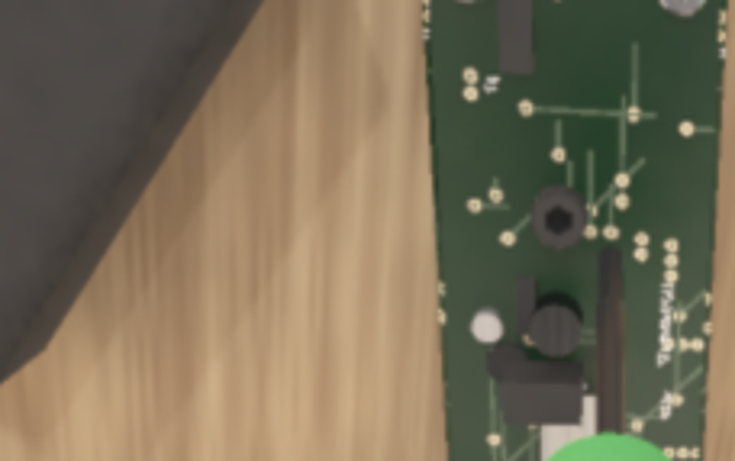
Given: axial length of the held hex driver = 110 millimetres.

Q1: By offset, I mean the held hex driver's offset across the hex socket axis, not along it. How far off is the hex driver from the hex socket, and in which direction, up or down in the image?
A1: 2.2 mm down
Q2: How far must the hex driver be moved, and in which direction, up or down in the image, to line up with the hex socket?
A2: 2.2 mm up
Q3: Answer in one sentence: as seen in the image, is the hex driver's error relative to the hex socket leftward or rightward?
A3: Its error is rightward.
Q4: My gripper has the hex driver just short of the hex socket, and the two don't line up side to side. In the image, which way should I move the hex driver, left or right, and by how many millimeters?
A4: Left, 6.1 mm
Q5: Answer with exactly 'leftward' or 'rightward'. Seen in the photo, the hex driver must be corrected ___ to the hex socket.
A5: leftward
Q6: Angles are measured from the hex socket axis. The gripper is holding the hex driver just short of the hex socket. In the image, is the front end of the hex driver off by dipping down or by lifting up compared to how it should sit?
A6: up
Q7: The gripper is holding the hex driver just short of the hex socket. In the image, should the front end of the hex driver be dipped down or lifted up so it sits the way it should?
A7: down
